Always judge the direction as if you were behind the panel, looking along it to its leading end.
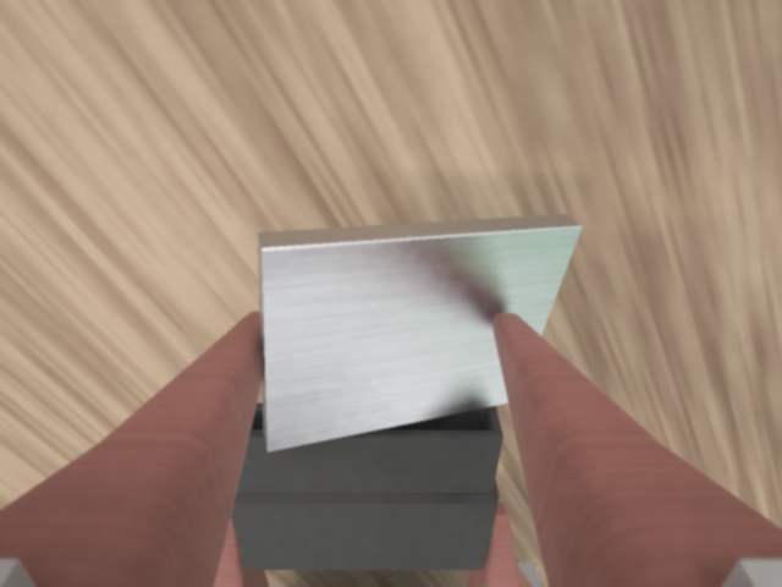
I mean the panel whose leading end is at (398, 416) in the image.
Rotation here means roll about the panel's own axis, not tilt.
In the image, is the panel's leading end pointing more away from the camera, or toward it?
away
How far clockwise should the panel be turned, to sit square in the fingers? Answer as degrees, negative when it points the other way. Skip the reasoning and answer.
19
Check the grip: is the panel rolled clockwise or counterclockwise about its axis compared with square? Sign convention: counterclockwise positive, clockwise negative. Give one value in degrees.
19
